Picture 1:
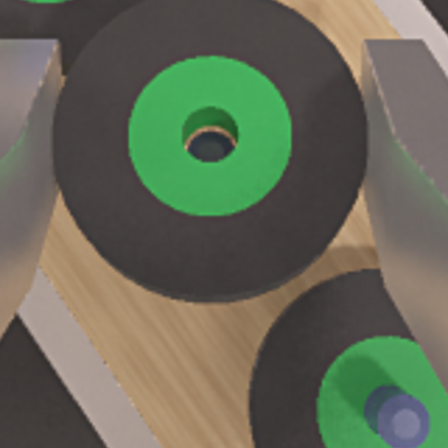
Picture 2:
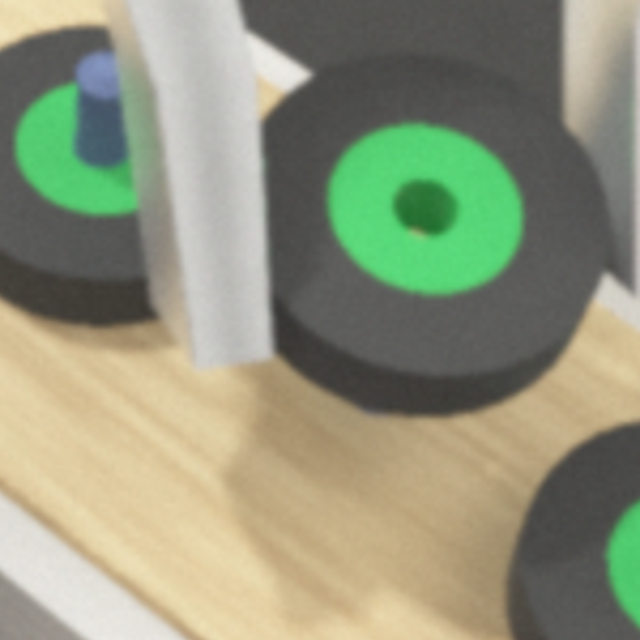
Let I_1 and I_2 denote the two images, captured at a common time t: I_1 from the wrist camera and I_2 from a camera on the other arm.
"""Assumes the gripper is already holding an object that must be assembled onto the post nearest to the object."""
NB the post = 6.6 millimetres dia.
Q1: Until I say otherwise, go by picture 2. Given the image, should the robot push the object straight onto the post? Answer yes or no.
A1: No. Tilt the object's top 3° left and 6° farther from the camera, pivoting on its lower end. Then guide it straight on.
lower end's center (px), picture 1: (211, 152)
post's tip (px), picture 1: (211, 154)
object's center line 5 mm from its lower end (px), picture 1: (210, 143)
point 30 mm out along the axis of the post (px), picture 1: (209, 124)
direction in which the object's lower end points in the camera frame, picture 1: [0.00, 0.32, 0.95]
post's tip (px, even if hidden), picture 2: (404, 270)
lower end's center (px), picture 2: (407, 258)
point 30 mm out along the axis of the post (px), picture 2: (450, 81)
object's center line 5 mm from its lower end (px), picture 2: (416, 233)
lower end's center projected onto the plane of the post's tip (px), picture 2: (404, 270)
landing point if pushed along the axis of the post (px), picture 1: (211, 154)
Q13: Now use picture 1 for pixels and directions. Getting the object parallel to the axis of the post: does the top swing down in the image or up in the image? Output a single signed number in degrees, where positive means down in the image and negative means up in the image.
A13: 7
